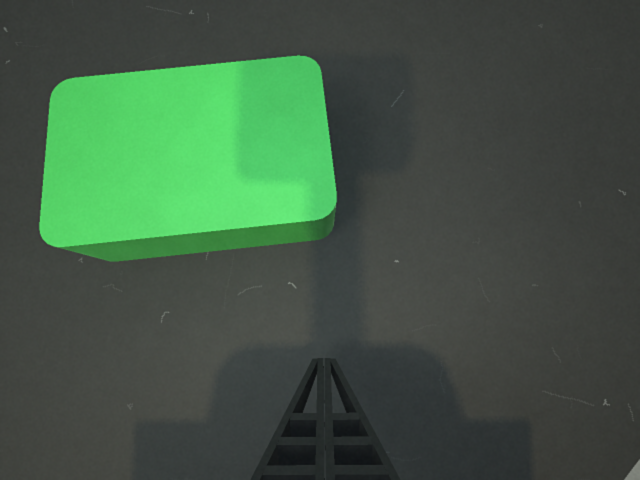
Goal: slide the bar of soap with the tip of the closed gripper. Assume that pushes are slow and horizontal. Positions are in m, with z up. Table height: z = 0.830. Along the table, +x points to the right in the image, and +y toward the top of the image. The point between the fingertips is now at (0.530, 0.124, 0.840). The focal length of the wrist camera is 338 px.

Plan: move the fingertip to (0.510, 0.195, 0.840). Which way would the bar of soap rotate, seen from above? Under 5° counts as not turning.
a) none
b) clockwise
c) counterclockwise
c

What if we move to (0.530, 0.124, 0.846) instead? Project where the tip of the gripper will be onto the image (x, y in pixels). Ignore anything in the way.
(324, 366)

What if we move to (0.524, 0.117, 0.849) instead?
(302, 392)
